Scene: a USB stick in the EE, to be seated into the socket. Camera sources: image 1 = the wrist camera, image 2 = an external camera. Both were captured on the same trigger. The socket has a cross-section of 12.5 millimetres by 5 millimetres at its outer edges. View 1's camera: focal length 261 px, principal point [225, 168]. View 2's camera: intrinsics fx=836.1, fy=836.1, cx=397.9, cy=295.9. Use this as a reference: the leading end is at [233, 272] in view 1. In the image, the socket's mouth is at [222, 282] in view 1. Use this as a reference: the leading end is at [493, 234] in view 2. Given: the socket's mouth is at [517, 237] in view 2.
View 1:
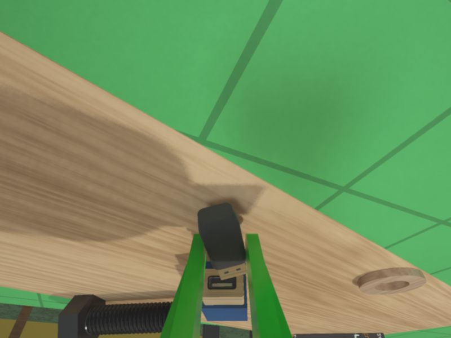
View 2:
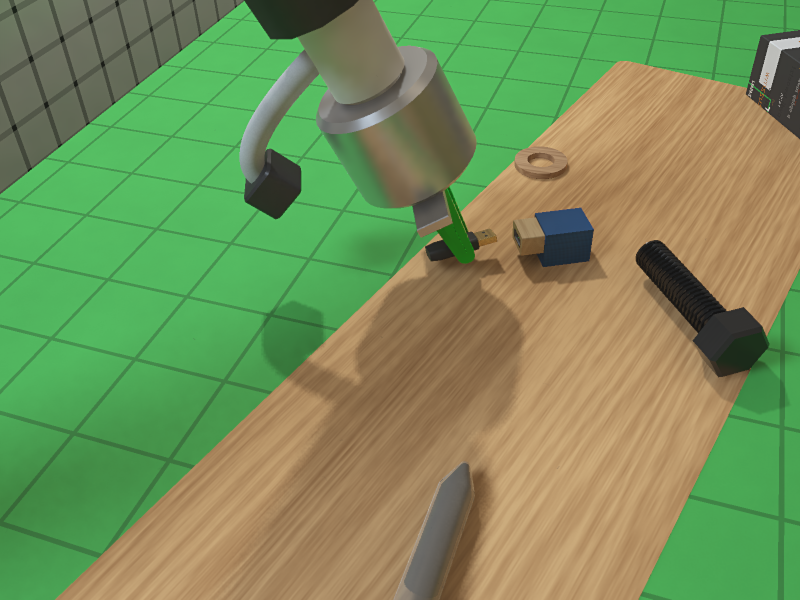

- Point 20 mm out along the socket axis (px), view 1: [218, 267]
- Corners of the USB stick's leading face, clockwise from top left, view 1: [219, 271], [245, 264], [247, 273], [221, 280]
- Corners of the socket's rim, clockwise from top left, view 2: [514, 228], [520, 240], [519, 246], [514, 235]
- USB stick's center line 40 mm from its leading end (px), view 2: [432, 252]
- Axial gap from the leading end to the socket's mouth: 1.31 cm
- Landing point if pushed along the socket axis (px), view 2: [514, 232]
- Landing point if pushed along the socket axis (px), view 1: [234, 281]
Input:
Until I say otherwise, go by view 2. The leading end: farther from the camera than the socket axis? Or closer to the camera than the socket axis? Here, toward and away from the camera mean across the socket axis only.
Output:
Farther
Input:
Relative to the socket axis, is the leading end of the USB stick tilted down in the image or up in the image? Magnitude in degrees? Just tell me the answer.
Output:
Up, 9°
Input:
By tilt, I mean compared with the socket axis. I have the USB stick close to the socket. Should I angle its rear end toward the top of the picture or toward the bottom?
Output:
Top
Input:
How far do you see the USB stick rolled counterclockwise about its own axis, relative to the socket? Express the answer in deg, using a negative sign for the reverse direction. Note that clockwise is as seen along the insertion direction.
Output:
12
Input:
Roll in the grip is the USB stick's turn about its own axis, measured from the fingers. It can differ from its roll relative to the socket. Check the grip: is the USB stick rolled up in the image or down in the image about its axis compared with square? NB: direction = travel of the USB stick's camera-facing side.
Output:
Up
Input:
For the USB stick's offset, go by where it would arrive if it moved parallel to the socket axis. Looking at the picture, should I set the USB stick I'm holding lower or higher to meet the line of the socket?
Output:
lower
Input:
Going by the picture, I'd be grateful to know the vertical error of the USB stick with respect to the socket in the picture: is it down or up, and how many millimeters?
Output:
Up, 3.6 mm
